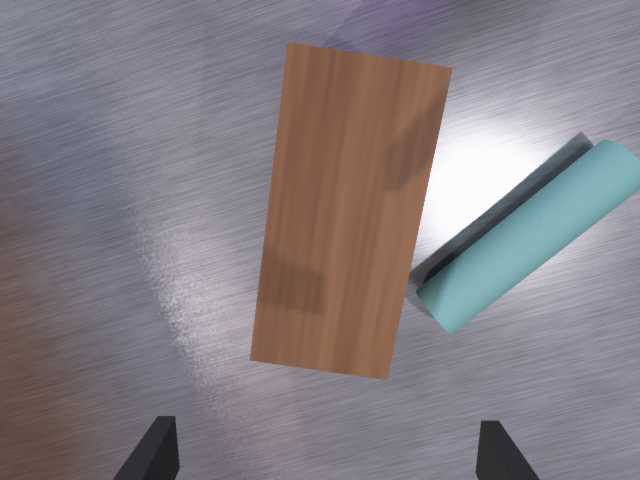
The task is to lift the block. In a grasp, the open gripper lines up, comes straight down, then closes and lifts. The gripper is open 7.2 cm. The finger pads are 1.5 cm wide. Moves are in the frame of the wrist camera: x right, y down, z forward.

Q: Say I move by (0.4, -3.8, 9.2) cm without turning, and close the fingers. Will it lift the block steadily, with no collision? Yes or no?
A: Yes

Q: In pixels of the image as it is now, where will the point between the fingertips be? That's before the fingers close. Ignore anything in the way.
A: (331, 265)

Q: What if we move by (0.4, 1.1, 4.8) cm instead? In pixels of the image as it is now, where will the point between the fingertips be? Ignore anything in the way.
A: (335, 412)

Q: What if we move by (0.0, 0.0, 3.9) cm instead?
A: (325, 390)

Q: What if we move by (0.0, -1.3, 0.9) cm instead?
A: (326, 380)
